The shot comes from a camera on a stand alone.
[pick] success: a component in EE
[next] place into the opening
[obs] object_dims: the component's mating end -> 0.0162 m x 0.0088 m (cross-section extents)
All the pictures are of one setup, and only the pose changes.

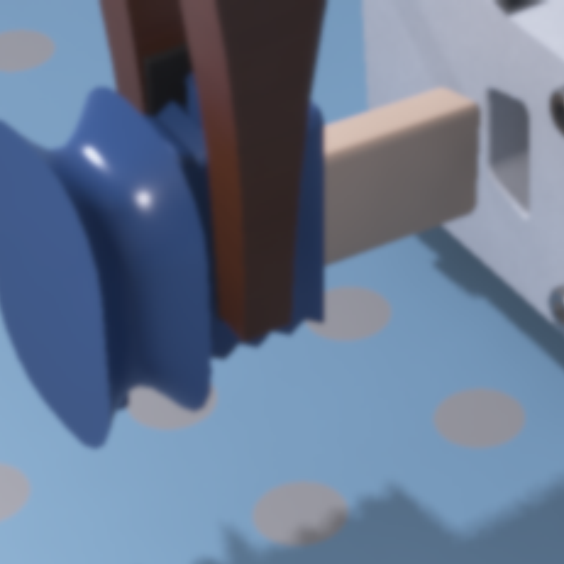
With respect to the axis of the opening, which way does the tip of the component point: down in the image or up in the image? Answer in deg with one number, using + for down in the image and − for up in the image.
2

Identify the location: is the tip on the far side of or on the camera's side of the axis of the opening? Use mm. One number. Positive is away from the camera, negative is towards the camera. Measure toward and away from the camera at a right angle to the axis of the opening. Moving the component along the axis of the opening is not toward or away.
-2

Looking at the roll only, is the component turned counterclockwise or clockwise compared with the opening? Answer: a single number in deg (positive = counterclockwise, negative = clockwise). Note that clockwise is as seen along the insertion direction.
-2
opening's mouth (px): x=507, y=147
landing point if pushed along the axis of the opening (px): x=506, y=125
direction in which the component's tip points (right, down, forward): [0.82, -0.37, 0.43]

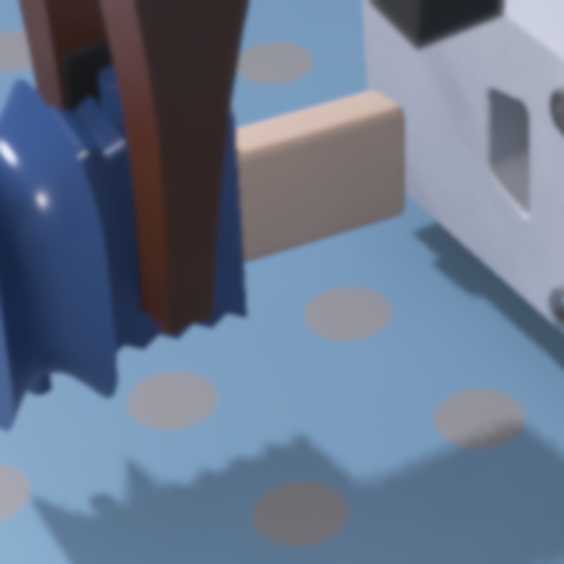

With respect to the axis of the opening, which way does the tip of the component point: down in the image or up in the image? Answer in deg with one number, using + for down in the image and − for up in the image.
4

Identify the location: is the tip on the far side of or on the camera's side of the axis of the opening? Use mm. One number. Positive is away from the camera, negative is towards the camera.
6

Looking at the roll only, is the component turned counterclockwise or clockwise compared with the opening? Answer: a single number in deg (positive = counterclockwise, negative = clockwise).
-1
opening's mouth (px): x=507, y=147
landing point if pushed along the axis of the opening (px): x=469, y=114
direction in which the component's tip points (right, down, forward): [0.87, -0.33, 0.36]

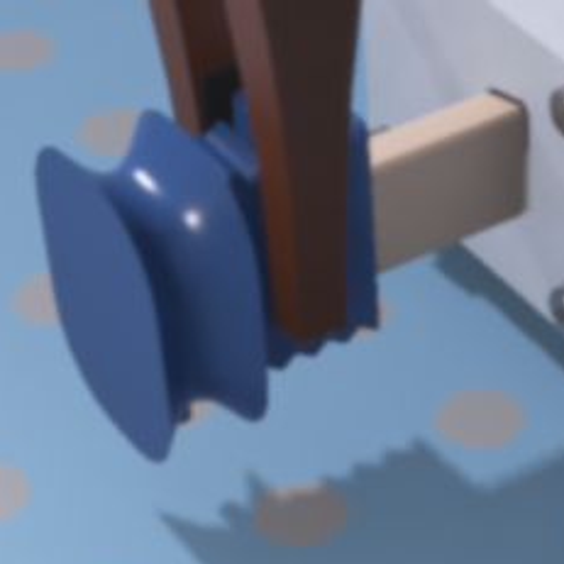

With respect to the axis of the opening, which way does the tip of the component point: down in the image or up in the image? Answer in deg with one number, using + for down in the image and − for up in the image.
0

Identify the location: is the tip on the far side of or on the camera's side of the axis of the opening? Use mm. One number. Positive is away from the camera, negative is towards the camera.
0

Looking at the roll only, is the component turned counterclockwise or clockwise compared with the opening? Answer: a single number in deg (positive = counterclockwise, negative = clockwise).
0
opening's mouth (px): x=507, y=147
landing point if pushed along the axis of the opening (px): x=507, y=147
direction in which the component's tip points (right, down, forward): [0.83, -0.40, 0.39]

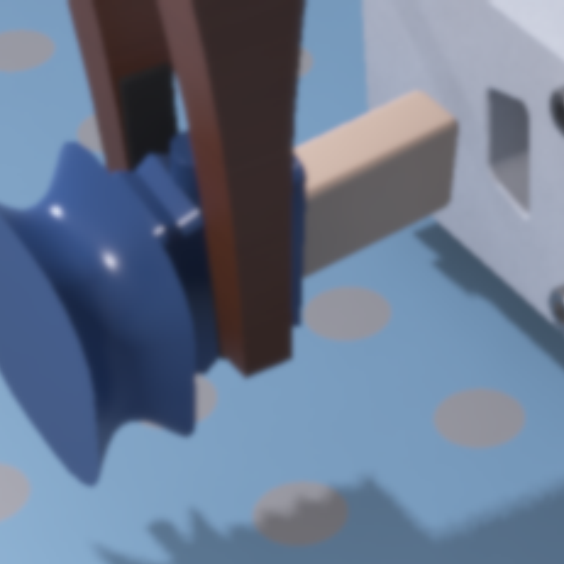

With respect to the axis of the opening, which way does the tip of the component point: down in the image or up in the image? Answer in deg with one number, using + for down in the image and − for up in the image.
-4

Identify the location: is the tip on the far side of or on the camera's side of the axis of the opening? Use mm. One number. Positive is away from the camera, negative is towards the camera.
-3

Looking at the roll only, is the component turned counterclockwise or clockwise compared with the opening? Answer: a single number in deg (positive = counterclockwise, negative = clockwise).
-16
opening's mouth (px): x=507, y=147
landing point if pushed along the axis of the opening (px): x=505, y=115
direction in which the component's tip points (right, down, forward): [0.81, -0.47, 0.36]

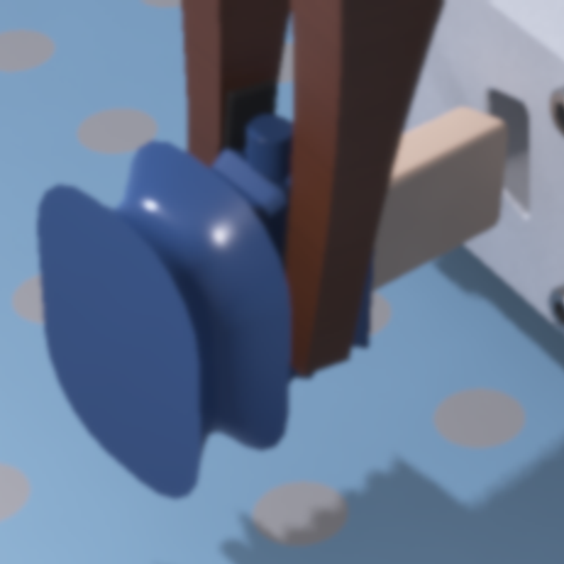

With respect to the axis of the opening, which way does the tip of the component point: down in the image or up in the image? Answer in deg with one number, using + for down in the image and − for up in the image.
-4

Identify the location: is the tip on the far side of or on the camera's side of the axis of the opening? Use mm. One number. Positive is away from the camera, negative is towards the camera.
2

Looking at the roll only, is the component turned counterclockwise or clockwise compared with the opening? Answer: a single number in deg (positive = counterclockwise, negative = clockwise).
-5
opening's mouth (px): x=507, y=147
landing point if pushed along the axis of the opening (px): x=502, y=151
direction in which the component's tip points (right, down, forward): [0.72, -0.47, 0.51]

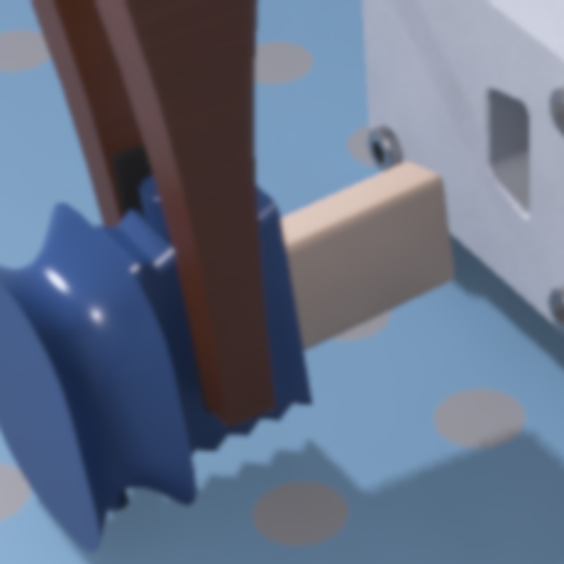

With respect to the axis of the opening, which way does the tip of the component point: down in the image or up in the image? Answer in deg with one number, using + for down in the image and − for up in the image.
-3

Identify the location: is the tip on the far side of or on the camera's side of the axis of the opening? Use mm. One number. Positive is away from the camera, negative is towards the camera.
3

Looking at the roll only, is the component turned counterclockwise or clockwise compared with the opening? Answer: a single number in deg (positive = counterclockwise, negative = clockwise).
2
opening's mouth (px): x=507, y=147
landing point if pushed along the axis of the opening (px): x=509, y=183
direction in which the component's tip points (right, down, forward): [0.82, -0.44, 0.36]

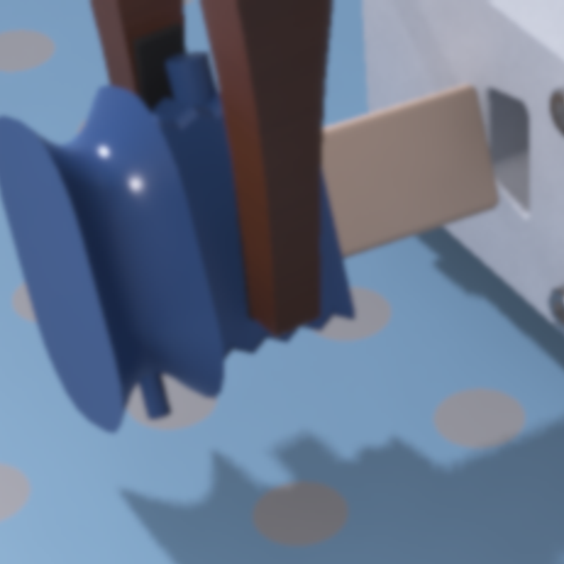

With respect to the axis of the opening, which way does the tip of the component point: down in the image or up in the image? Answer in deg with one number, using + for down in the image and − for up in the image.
3

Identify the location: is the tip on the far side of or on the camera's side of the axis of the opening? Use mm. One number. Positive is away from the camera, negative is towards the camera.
4

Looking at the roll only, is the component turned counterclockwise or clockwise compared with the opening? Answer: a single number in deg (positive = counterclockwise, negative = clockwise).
24
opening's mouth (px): x=507, y=147
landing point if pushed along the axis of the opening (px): x=486, y=137
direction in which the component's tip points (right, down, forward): [0.86, -0.35, 0.37]

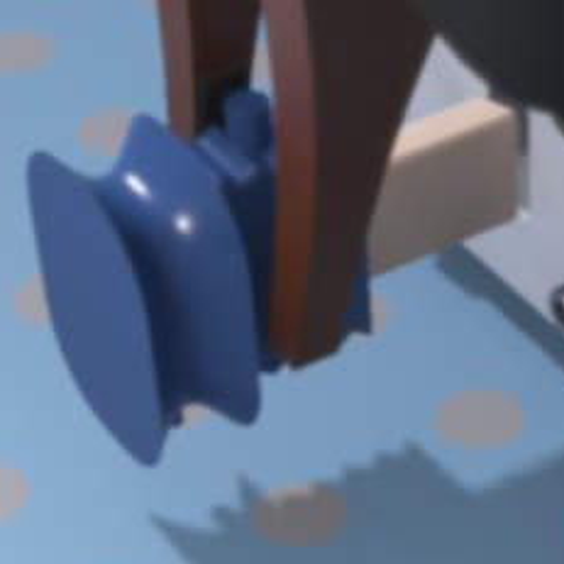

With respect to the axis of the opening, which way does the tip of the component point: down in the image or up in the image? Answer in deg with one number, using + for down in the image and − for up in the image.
0

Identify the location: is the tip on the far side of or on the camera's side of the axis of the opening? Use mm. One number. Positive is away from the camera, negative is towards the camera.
0

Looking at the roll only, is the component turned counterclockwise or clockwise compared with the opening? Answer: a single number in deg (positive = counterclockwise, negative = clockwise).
0
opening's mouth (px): x=507, y=147
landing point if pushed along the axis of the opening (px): x=507, y=148
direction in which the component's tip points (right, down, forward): [0.83, -0.40, 0.39]
